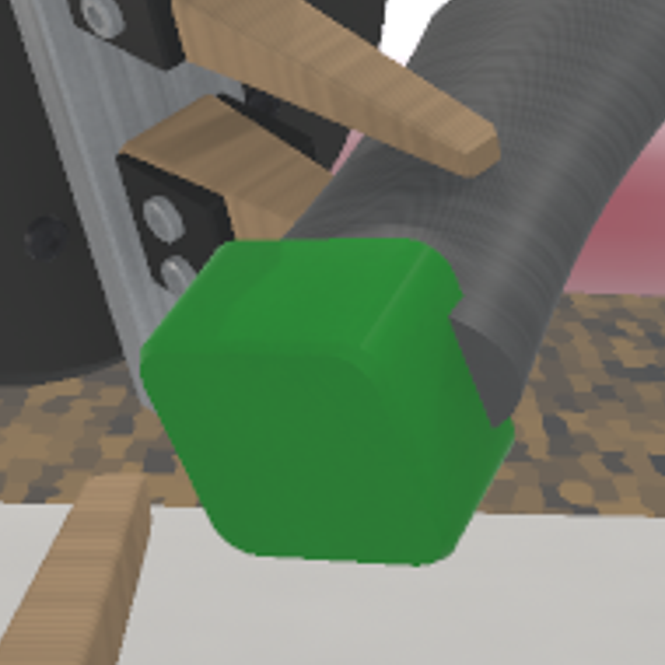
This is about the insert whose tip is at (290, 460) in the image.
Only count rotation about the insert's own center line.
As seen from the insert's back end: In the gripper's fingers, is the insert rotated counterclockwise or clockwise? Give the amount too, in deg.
Clockwise, 9°
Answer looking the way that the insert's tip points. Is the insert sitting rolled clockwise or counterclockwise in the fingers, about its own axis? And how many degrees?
Clockwise, 9°
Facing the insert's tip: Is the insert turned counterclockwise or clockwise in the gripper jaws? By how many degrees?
Counterclockwise, 9°
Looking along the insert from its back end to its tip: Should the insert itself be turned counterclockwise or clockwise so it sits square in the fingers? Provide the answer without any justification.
Counterclockwise
